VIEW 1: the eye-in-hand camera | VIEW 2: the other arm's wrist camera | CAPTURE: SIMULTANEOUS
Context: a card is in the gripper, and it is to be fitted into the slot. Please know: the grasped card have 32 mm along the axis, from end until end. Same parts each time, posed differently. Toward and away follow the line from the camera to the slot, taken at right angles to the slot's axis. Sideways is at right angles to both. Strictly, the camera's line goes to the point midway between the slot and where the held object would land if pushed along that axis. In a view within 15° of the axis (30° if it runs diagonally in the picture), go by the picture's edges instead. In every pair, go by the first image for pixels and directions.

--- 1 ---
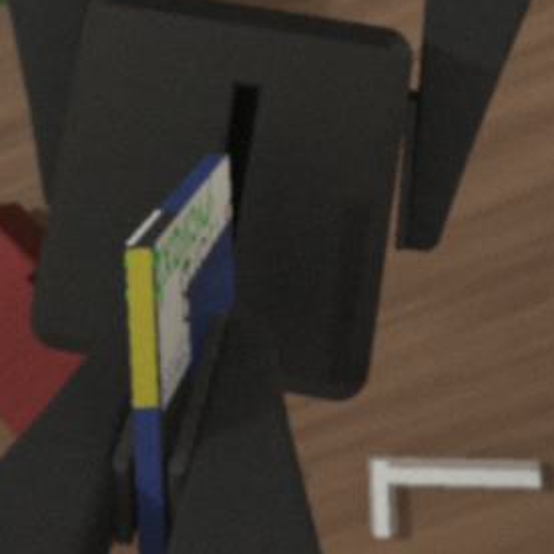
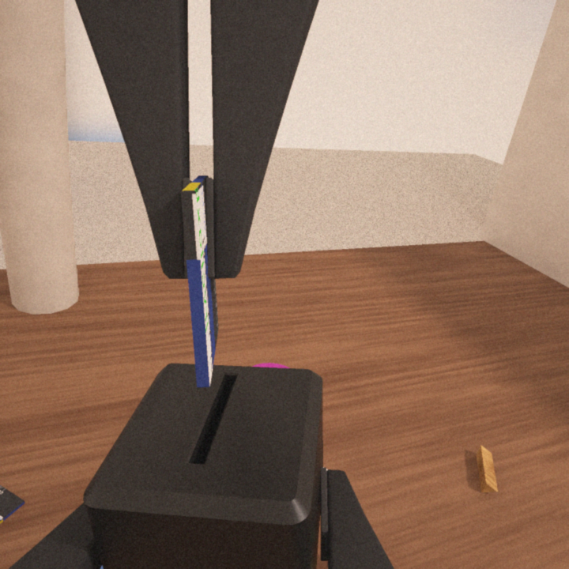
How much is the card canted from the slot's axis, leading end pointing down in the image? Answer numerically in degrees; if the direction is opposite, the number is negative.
-6
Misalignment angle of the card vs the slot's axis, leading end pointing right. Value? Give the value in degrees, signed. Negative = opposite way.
1
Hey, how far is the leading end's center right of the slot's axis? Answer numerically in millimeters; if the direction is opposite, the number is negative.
0.9
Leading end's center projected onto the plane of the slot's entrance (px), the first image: x=236, y=265
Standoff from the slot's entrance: 8.7 mm

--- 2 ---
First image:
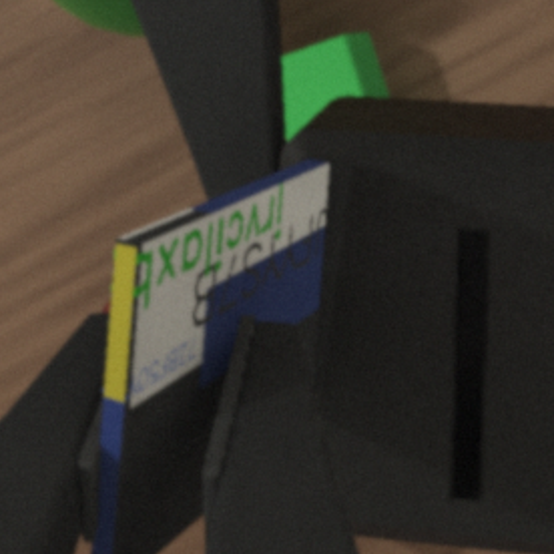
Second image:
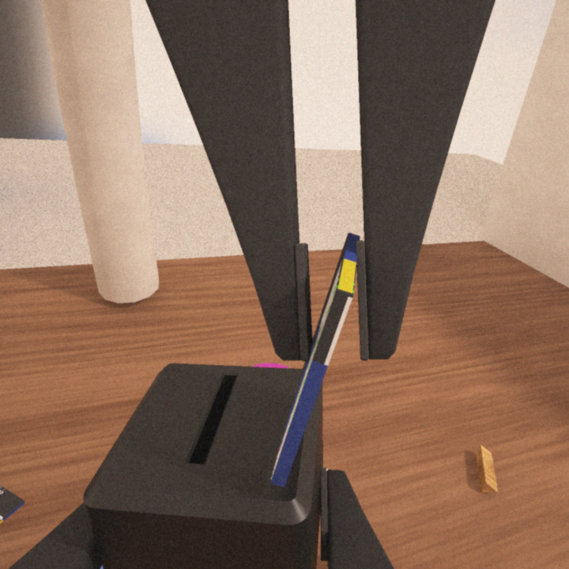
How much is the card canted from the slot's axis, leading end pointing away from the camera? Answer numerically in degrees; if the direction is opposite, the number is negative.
-6
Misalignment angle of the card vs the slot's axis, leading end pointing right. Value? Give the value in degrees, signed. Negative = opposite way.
16
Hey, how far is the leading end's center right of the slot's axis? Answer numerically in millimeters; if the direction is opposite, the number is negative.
-16.1
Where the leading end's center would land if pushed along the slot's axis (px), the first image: x=314, y=281
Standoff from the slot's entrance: 2.5 mm

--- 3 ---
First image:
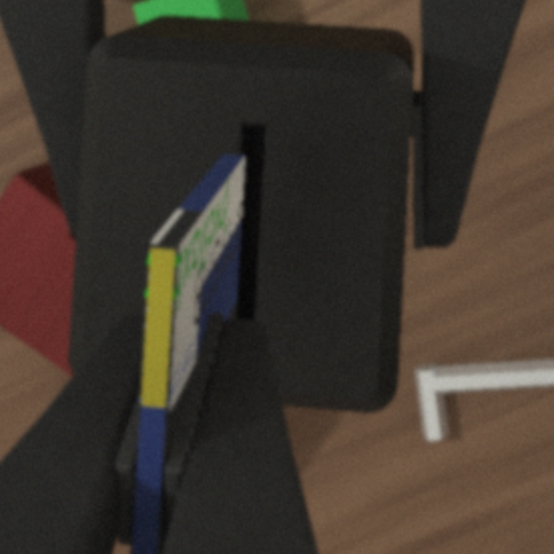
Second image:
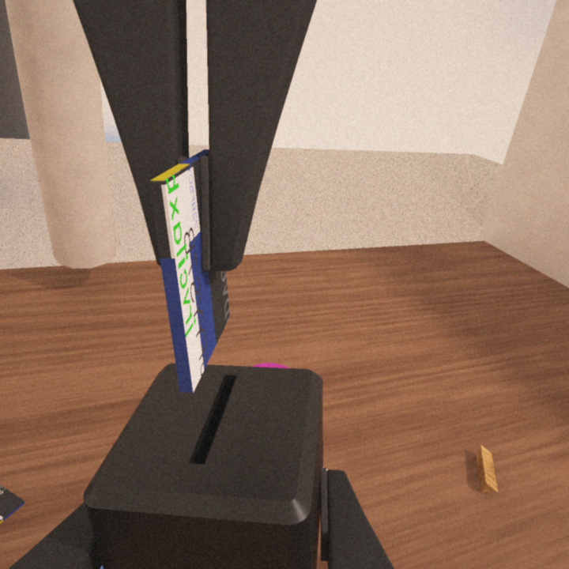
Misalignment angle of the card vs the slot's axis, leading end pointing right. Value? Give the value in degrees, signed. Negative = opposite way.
0
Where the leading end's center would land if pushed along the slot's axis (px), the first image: x=246, y=244
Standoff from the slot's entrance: 13.3 mm

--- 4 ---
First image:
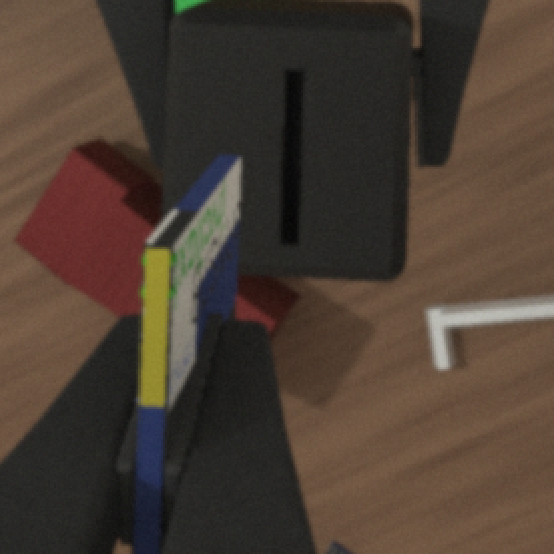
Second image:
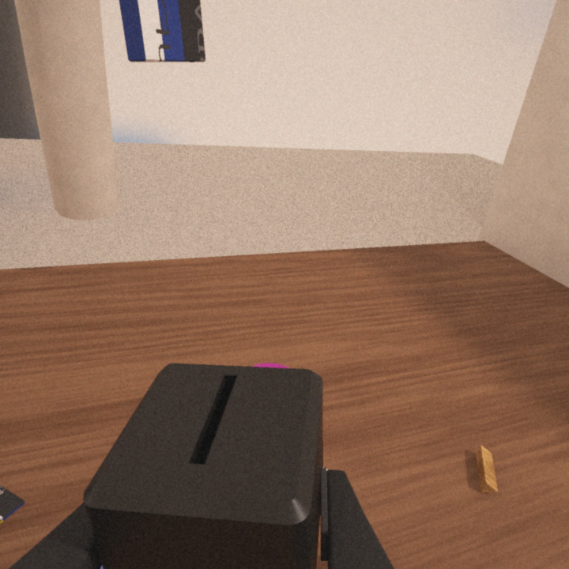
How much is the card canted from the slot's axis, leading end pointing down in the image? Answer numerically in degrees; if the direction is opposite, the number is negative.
0
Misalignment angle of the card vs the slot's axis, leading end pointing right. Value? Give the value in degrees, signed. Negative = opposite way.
0
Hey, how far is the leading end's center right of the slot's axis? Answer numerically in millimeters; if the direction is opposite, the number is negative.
0.0
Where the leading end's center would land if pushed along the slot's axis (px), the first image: x=292, y=158
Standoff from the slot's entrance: 58.6 mm

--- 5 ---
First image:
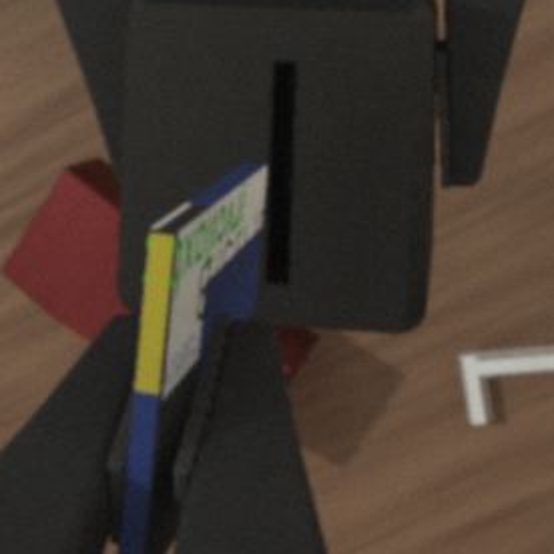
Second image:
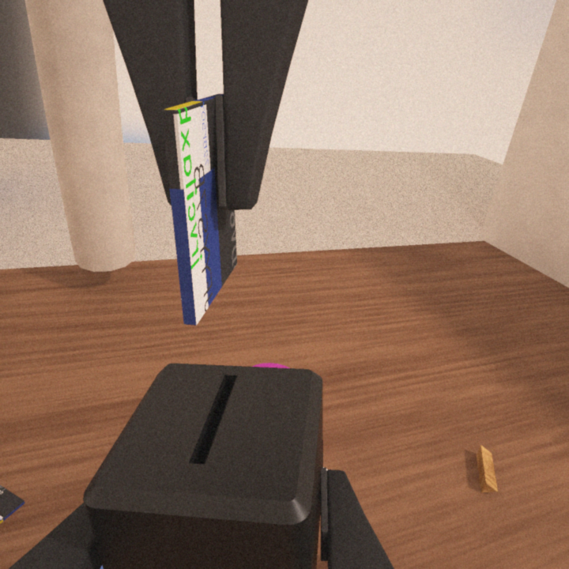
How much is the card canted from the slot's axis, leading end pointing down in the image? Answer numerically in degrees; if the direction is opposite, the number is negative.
2
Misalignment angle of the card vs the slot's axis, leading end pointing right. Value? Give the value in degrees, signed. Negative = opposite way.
2
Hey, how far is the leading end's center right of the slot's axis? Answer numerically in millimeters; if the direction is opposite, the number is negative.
-0.2
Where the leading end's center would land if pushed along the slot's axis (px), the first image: x=279, y=237
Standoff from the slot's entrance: 21.4 mm
